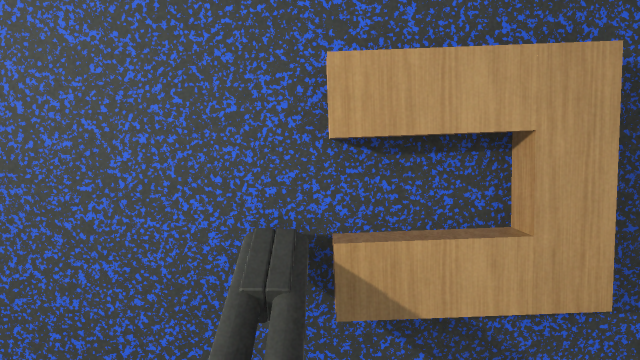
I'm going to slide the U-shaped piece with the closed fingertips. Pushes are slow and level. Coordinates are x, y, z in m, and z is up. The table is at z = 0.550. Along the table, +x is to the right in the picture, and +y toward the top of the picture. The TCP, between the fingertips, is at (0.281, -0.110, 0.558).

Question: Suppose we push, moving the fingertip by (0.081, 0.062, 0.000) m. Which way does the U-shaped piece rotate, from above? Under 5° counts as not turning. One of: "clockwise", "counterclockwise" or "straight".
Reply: clockwise

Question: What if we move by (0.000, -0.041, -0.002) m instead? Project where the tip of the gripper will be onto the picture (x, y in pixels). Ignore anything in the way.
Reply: (278, 343)

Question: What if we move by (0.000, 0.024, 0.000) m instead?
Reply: (275, 182)

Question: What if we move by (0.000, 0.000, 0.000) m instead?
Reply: (276, 244)
